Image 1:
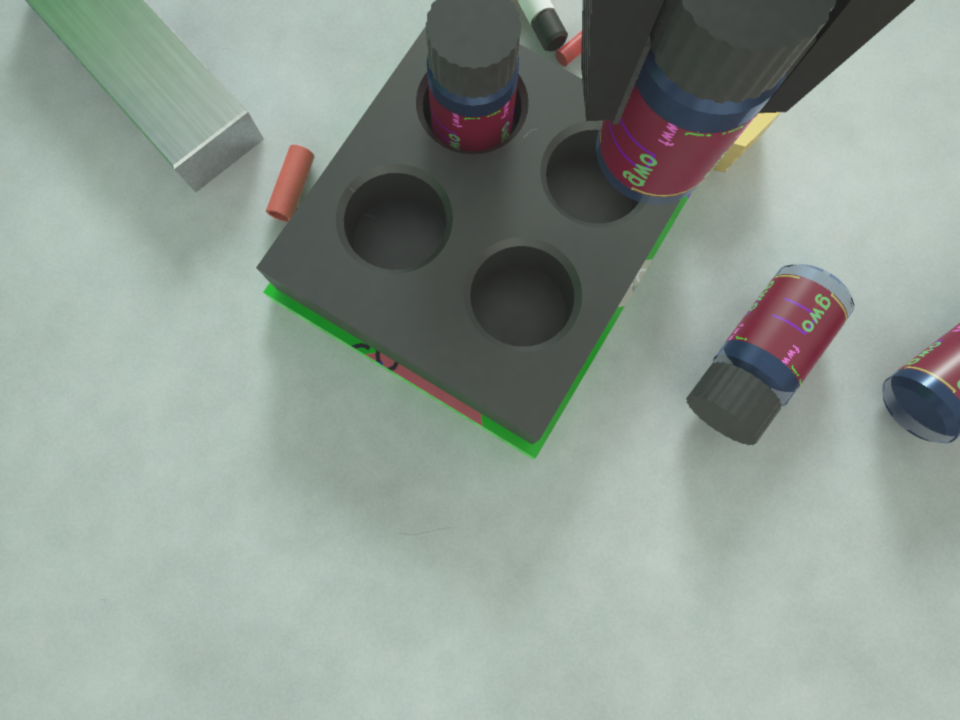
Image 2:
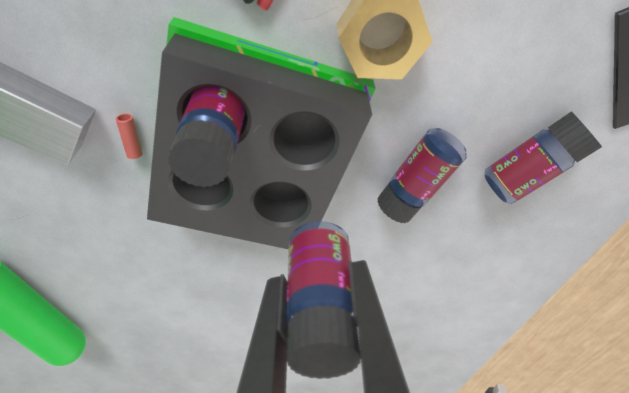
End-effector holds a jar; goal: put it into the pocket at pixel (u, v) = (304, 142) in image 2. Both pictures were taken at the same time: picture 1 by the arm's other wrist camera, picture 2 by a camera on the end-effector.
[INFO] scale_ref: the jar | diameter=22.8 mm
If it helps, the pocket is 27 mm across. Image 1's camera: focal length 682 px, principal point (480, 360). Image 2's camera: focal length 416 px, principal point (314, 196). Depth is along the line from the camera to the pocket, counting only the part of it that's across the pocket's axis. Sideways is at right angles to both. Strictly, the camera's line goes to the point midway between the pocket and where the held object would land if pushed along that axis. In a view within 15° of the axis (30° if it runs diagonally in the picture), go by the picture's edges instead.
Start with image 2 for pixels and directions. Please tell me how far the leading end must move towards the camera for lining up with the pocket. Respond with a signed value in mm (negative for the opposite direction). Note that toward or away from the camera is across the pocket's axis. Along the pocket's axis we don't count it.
15.6
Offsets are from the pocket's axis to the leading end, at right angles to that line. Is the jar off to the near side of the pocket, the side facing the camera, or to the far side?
far
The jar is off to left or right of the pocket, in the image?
Right
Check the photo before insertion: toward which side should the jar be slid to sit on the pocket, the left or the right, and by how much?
The left, 5.8 mm
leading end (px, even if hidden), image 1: (650, 154)
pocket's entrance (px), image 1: (597, 173)
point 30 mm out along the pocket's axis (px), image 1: (623, 112)
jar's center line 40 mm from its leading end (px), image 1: (729, 22)
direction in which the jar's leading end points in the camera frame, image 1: [-0.04, 0.18, 0.98]
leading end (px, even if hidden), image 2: (318, 238)
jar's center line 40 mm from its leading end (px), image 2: (322, 334)
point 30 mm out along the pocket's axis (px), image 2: (303, 187)
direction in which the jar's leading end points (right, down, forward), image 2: [-0.02, -0.66, 0.75]
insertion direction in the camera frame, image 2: [-0.01, -0.66, 0.75]
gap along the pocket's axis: 42.3 mm
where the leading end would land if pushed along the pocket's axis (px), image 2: (317, 170)
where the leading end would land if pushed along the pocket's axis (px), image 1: (607, 231)
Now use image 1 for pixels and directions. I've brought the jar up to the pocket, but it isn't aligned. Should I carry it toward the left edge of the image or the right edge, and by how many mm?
The left edge, 9.1 mm
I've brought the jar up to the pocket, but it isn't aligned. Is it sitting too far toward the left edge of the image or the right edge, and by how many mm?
The right edge, 9.1 mm
